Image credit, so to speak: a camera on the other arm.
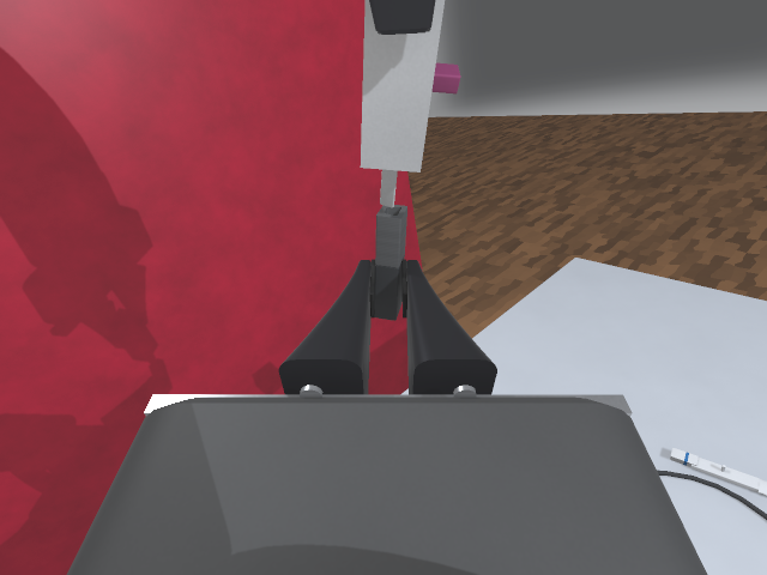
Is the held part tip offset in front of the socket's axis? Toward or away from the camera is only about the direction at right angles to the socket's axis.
Yes

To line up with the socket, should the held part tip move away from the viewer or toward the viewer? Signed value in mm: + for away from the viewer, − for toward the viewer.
1.7

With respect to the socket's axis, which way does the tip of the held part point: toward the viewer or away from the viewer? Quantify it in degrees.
Away, 15 deg

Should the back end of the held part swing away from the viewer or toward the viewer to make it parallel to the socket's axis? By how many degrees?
Away, 15 deg

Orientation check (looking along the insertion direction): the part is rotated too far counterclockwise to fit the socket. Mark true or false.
True

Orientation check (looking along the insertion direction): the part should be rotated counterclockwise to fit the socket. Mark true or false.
False

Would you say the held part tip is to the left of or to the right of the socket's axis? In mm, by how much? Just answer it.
Left, 1.8 mm

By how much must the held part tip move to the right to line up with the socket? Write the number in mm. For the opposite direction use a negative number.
1.8
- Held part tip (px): [387, 200]
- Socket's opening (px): [392, 210]
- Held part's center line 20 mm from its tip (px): [392, 140]
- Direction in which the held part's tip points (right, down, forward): [-0.08, 0.69, 0.72]
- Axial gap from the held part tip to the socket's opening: 4.0 mm
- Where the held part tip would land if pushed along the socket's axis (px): [386, 212]
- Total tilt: 15 deg
